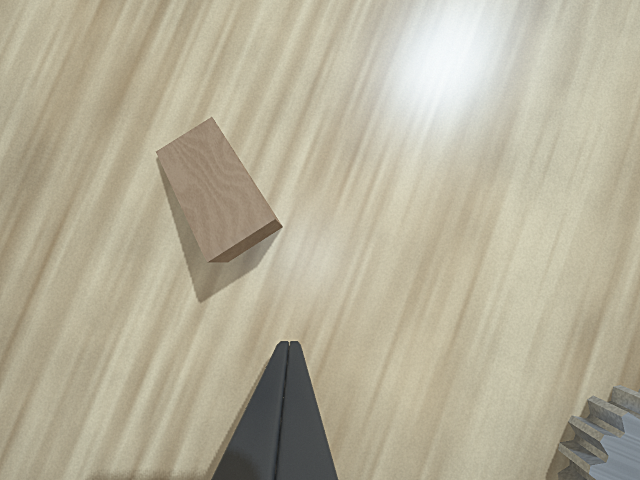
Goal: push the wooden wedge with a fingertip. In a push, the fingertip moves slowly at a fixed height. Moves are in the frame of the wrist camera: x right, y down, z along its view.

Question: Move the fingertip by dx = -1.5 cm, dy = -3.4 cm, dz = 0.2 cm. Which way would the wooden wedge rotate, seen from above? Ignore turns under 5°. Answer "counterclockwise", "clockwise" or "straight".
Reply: straight
